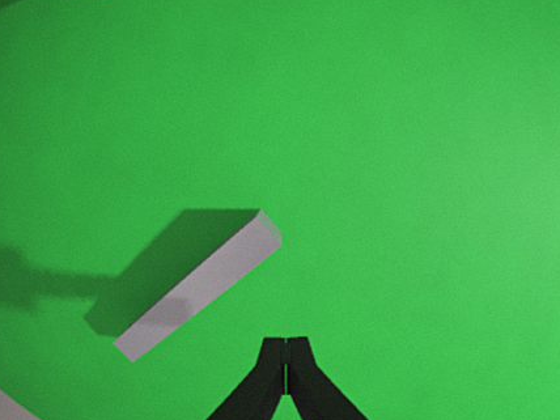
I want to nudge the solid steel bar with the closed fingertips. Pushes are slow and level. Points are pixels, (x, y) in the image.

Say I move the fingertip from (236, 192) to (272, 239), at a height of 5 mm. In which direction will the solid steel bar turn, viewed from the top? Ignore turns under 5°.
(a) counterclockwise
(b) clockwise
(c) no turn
b

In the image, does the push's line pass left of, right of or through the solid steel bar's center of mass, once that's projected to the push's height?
Right of it

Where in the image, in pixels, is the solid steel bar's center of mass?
(188, 294)

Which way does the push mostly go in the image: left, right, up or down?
down
